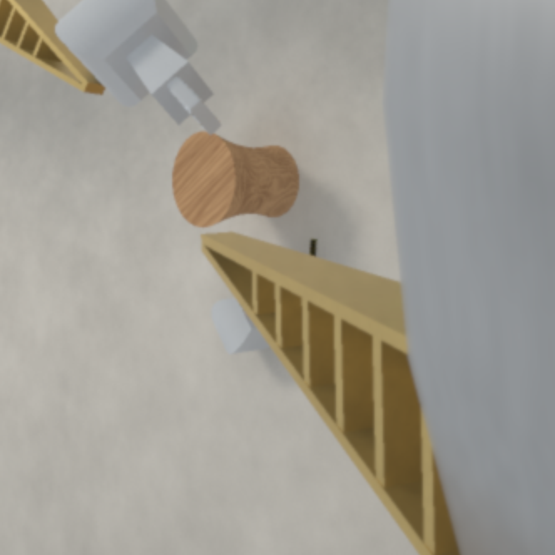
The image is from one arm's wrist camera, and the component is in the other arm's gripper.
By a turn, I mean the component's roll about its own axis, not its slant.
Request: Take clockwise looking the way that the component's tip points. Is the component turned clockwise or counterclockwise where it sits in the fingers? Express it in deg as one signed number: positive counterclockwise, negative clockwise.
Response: +30.8

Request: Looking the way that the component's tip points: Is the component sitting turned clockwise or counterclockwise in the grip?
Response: Counterclockwise

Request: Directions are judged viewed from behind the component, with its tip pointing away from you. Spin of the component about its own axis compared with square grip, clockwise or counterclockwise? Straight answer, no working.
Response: Counterclockwise
